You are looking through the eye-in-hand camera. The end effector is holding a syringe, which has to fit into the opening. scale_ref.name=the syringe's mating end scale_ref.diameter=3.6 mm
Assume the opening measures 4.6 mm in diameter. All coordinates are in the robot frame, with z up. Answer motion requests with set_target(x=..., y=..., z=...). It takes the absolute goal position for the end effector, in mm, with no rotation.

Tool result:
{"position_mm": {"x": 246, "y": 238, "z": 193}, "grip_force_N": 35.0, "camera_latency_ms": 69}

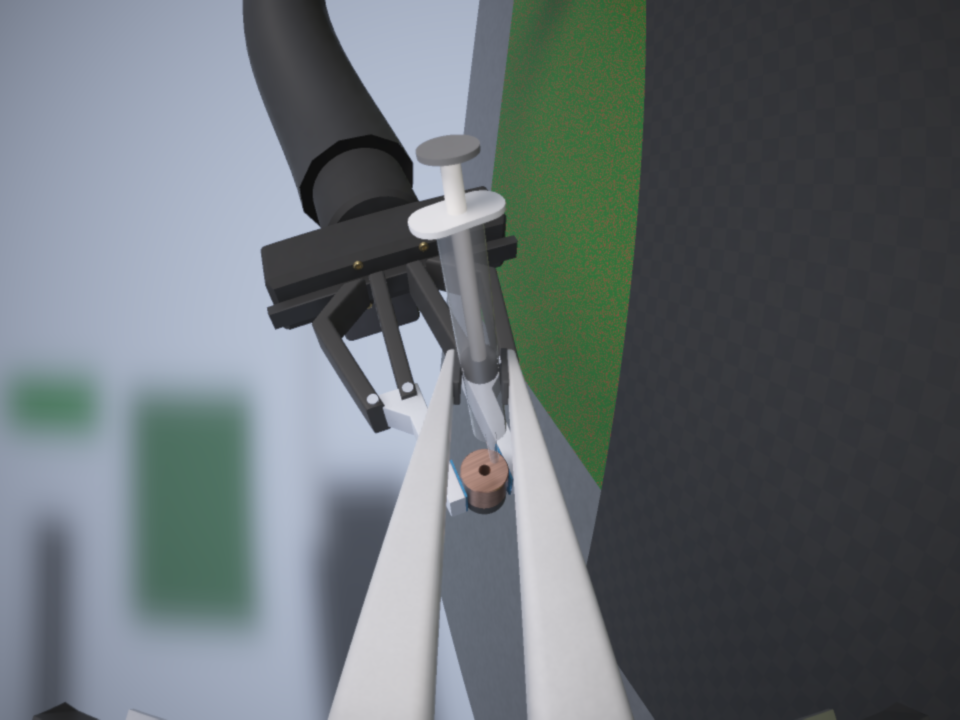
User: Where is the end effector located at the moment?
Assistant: {"x": 246, "y": 238, "z": 193}
